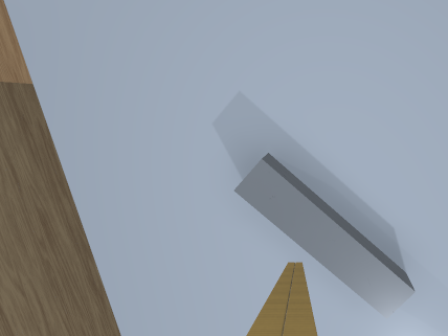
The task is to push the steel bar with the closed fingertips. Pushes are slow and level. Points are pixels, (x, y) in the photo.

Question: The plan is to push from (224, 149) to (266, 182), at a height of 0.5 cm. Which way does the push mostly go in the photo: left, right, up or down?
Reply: right

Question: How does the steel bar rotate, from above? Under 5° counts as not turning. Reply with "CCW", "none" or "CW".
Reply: none
